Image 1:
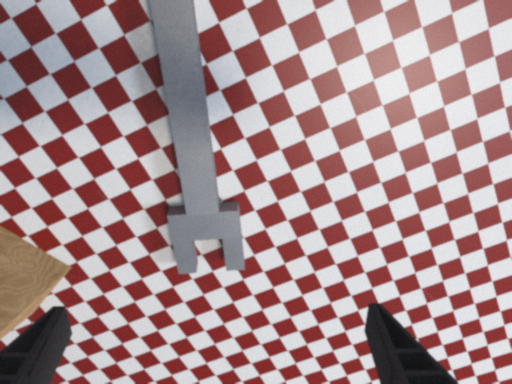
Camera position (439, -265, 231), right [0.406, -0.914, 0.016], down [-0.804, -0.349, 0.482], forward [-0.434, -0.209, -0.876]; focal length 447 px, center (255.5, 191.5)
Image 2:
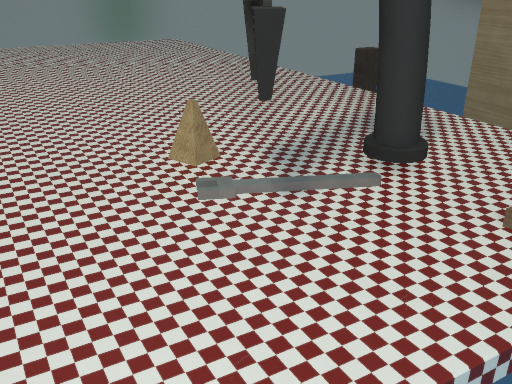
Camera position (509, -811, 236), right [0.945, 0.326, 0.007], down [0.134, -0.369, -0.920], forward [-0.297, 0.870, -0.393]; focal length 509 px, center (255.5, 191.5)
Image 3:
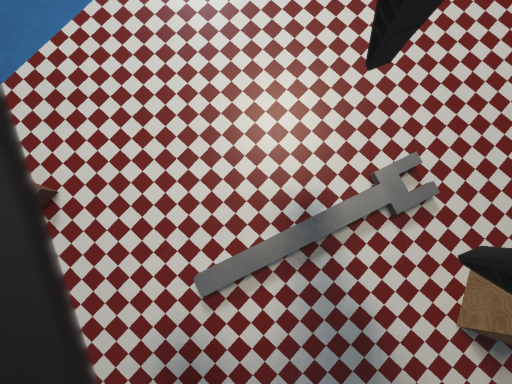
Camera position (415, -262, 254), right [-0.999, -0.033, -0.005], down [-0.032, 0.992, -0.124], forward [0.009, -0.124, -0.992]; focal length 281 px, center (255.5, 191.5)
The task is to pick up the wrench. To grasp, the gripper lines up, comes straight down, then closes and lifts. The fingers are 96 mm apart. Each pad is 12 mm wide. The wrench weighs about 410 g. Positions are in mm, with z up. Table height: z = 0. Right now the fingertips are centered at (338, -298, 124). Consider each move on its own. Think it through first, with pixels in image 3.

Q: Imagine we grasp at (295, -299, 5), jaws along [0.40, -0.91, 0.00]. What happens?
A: Open fingertips: (371, 141) and (417, 240)
Their height above the table: 5 mm
Way in: clear.
The fingers overlap it by 6 mm from their tips.
Width at the pads: 41 mm
Once gripped, the pads press on it head-on.
Weight: about 410 g
Center of mass: (324, 223), 69 mm horizontally from the middle of where it's gripped
That's more twist than the pads can resist.
Answer: It swings in the fingers, since they grip too far from its center of mass.

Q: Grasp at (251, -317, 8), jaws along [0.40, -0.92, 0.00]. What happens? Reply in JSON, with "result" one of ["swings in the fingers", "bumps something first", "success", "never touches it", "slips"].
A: Open fingertips: (419, 122) and (468, 221)
Their height above the table: 8 mm
Way in: clear.
Between the pads: nothing. They close 7 mm to the side of it.
Answer: {"result": "never touches it"}

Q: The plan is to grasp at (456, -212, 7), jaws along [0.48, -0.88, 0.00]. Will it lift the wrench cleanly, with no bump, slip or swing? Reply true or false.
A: Open fingertips: (184, 233) and (232, 337)
Their height above the table: 7 mm
Way in: clear.
The fingers overlap it by 4 mm from their tips.
Width at the pads: 18 mm
Once gripped, the pads press on it head-on.
Weight: about 410 g
Center of mass: (324, 223), 114 mm horizontally from the middle of where it's gripped
That's more twist than the pads can resist.
Answer: false
